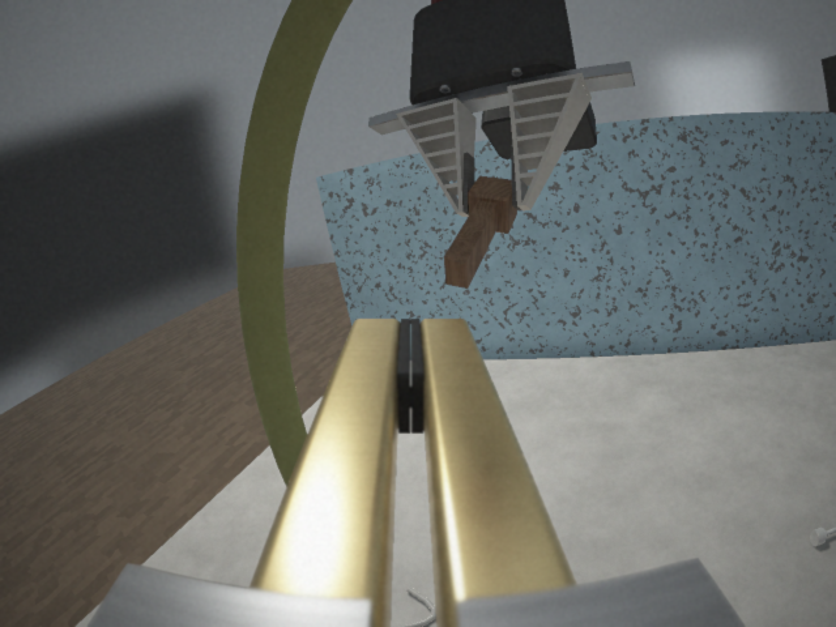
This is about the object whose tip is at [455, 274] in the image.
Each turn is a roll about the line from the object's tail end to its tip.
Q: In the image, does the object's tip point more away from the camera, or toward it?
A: toward

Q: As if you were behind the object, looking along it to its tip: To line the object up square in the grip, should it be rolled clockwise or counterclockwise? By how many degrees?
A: clockwise, 16 deg
